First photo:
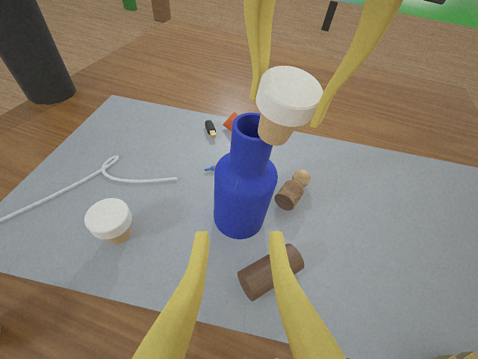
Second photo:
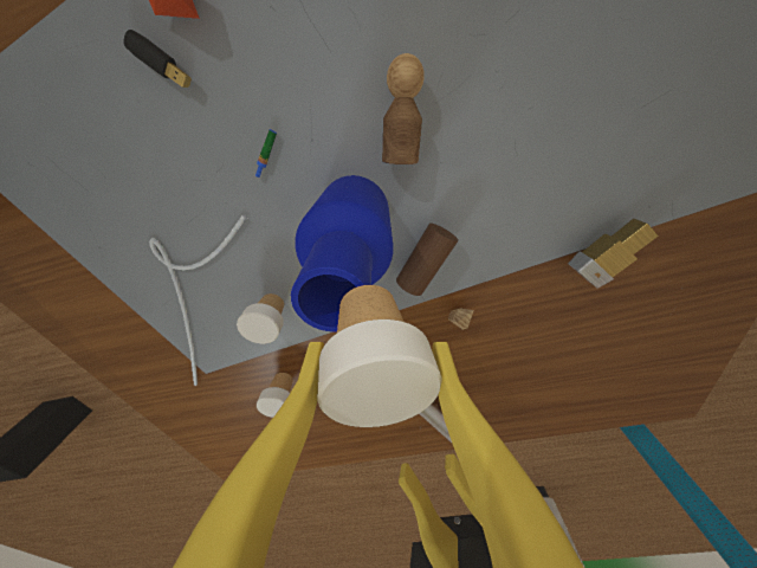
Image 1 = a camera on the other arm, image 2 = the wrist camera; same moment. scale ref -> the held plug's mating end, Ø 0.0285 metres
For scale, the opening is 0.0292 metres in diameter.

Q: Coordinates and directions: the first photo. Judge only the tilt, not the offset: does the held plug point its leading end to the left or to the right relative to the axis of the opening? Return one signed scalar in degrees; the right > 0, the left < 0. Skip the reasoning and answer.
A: -5

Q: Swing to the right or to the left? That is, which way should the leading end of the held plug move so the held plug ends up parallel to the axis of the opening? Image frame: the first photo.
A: right

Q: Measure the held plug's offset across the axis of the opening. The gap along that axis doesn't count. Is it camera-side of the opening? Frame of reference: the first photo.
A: Yes.

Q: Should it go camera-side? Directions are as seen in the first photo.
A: No.

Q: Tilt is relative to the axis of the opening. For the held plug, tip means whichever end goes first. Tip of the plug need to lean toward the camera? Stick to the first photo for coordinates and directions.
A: Yes

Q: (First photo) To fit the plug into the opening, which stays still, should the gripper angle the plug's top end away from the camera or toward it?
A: Angle the top end 8 degrees away from the camera.
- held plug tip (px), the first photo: (273, 132)
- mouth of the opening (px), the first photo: (254, 125)
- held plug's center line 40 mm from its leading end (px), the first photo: (291, 89)
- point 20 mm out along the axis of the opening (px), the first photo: (258, 103)
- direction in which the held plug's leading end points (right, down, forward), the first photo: [-0.15, 0.50, 0.85]
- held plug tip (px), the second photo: (367, 306)
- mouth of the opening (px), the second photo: (330, 302)
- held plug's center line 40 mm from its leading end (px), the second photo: (380, 388)
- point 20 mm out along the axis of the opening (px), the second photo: (322, 332)
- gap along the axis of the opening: 2 mm
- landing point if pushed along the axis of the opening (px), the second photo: (367, 303)
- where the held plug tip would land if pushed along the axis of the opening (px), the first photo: (272, 135)
